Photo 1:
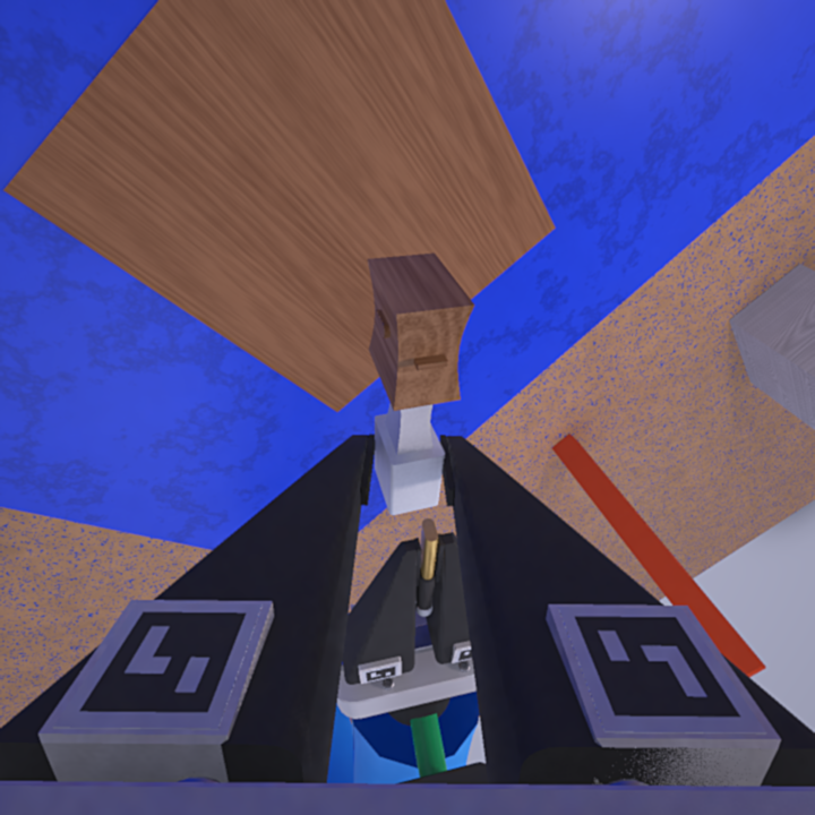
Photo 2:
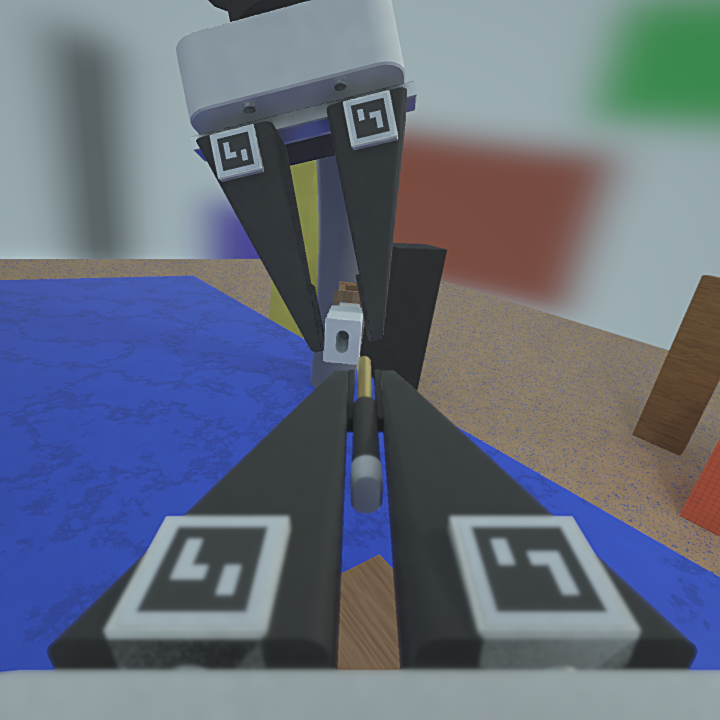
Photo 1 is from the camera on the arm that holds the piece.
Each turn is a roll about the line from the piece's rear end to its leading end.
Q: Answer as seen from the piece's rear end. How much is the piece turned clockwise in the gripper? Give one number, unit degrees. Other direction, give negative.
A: -16.8
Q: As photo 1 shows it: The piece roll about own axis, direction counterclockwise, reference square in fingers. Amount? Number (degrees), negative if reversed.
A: +16.8
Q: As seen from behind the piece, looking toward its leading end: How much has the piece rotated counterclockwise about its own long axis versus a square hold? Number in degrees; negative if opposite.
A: +16.8
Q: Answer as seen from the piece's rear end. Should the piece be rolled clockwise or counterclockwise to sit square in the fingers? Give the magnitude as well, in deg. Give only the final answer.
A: Clockwise, 16.8°
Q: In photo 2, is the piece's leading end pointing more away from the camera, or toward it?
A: Toward
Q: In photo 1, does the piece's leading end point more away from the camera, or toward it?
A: Away
